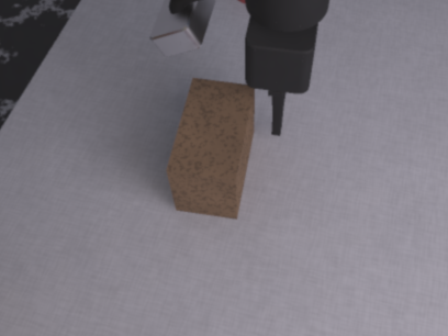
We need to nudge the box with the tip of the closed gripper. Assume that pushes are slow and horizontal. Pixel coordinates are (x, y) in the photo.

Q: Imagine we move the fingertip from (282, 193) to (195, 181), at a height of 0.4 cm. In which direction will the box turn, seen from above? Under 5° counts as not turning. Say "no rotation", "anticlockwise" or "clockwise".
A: clockwise
